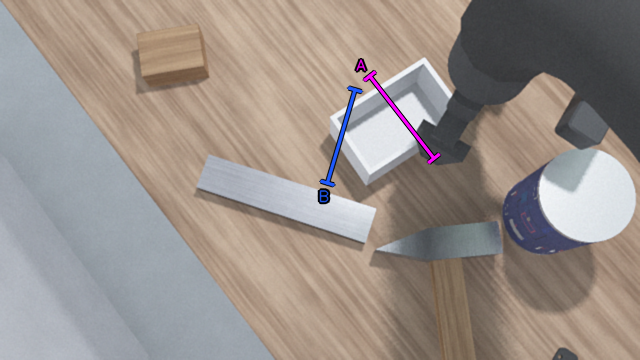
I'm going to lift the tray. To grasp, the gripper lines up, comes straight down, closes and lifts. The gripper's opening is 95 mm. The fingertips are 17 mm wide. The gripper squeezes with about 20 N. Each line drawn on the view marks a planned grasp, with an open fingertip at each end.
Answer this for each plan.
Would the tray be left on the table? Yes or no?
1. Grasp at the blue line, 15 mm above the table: Yes
